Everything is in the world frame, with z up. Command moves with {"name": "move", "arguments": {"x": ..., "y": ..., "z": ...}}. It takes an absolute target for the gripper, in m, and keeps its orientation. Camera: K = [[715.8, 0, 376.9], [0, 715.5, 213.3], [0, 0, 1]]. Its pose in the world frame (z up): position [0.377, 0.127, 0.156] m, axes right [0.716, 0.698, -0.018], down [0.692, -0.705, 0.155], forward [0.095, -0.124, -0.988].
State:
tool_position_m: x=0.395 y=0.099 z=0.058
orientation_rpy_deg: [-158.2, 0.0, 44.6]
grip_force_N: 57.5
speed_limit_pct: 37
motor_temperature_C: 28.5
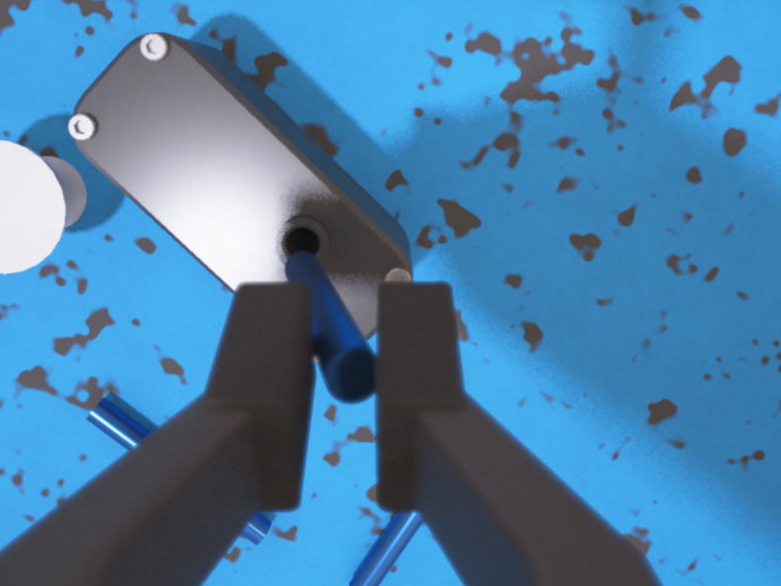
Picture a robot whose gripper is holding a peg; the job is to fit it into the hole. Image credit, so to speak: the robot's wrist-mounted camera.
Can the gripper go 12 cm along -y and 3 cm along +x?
{"name": "move", "arguments": {"x": 0.425, "y": -0.021, "z": 0.058}}
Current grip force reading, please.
57.5 N
